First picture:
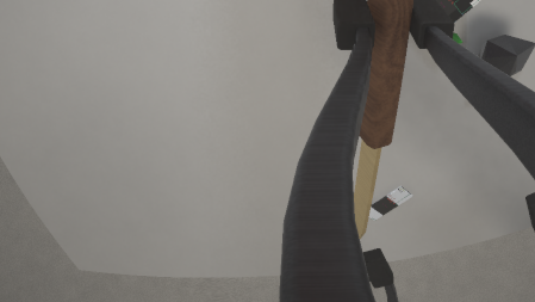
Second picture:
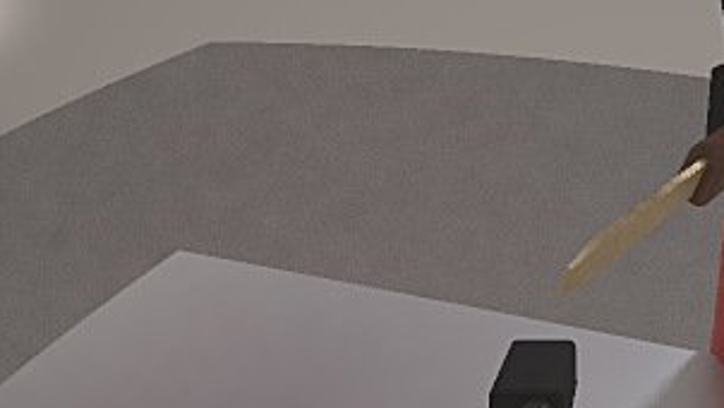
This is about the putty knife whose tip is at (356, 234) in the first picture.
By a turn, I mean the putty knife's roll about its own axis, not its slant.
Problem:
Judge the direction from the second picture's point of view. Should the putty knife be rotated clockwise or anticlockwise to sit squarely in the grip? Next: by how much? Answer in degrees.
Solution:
anticlockwise, 21°
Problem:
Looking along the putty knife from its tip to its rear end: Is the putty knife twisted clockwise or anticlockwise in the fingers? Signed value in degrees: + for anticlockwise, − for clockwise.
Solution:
-21
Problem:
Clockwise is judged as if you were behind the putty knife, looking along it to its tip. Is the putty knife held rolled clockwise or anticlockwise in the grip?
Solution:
anticlockwise
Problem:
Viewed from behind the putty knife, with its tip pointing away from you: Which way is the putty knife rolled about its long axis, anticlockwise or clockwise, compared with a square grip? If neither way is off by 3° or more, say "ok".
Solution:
anticlockwise
